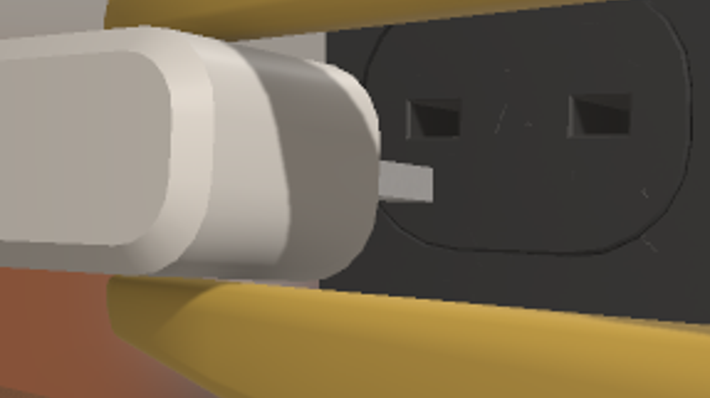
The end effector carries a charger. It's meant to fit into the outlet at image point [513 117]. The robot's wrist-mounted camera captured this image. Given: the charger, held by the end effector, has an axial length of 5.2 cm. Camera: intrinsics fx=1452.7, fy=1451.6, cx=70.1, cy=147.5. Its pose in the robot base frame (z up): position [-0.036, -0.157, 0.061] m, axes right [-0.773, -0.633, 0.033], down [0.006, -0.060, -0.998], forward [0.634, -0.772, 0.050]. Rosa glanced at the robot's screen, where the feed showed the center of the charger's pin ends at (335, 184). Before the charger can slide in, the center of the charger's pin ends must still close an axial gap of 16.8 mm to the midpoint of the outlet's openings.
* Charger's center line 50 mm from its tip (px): (55, 150)
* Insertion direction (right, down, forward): [0.63, 0.06, 0.77]
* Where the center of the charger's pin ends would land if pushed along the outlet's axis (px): (396, 189)
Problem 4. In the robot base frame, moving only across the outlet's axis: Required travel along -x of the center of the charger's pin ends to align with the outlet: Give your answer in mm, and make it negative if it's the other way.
+16
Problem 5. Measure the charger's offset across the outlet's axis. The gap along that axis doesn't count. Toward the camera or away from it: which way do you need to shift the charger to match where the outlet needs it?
Toward
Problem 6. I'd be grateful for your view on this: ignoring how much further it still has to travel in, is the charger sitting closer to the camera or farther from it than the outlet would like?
farther
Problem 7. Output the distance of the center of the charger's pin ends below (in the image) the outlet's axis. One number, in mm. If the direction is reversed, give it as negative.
+11
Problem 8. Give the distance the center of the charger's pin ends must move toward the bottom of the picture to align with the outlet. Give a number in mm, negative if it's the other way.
-11
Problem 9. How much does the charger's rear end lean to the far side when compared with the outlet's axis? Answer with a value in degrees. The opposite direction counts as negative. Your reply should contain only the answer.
+5
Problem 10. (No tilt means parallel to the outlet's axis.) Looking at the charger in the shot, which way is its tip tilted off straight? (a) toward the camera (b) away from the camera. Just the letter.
a
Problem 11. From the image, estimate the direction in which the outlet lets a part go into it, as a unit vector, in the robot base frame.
[0.00, -1.00, 0.00]
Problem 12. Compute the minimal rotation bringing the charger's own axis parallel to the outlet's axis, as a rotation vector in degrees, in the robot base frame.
[-2, 0, 5]
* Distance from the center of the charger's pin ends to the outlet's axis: 19 mm
